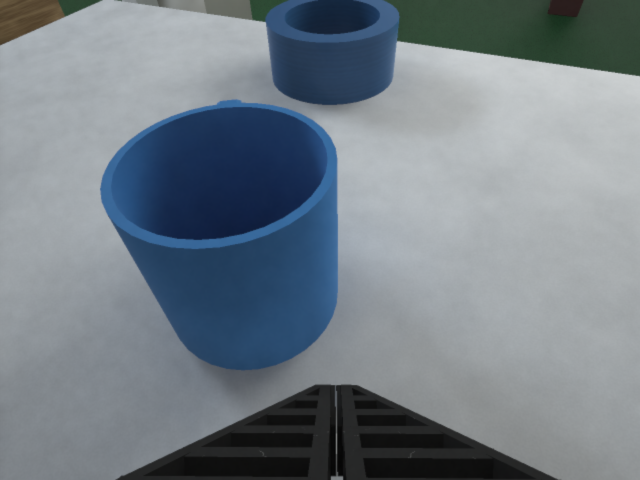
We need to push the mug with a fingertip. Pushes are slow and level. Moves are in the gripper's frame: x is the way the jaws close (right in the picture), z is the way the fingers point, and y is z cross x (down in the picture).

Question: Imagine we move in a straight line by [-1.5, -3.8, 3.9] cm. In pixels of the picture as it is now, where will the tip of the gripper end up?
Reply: [296, 263]

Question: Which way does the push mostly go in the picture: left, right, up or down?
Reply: up

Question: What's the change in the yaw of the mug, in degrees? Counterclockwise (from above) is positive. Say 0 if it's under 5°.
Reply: 7

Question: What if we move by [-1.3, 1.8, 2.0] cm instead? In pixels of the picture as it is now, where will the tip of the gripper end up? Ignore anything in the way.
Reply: [299, 428]

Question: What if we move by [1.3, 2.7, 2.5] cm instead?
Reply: [372, 446]

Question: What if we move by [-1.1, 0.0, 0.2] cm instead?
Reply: [300, 402]

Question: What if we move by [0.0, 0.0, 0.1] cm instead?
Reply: [336, 404]
